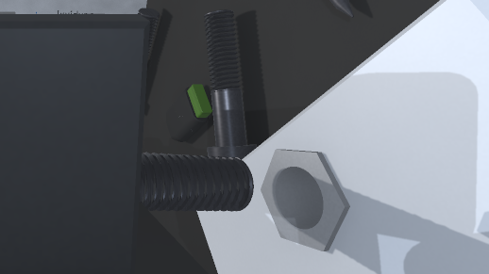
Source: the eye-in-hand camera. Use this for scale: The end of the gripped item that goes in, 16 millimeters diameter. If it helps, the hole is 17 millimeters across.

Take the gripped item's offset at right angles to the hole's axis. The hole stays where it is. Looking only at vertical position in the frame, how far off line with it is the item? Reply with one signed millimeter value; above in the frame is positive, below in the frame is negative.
+5.3 mm

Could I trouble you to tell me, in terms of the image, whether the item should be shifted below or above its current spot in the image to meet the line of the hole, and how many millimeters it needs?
Below, 5.3 mm

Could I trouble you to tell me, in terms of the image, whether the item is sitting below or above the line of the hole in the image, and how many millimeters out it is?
Above, 5.3 mm

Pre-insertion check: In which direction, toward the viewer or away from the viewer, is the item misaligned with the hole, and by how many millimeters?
Away from the viewer, 9.8 mm

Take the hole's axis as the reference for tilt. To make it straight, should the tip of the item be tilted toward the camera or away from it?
The tip should be tilted 3.4° toward the camera.

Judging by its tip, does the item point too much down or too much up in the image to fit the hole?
down

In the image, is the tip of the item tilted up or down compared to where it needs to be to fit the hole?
down
